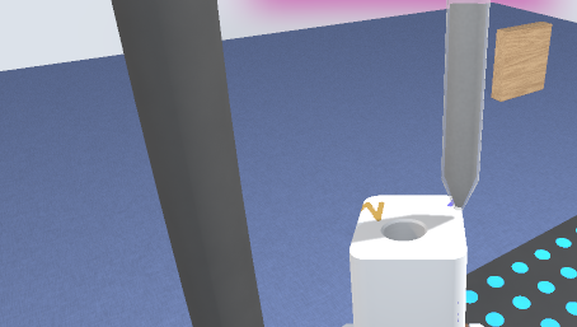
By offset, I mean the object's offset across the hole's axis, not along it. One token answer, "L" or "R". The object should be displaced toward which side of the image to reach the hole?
L

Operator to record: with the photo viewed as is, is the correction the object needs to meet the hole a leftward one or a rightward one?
Leftward

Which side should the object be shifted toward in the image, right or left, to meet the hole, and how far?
Left, 12.0 mm

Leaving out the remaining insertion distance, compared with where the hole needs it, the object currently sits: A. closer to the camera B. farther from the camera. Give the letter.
B

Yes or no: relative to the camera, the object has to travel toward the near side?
Yes

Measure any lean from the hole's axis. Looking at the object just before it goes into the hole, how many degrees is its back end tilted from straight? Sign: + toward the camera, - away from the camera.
+3°

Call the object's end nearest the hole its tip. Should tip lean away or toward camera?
toward
